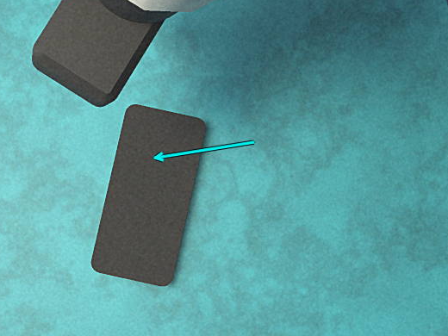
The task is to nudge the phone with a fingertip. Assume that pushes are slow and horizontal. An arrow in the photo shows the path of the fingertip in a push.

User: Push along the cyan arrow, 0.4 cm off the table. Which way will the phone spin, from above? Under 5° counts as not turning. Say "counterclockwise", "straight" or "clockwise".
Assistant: counterclockwise
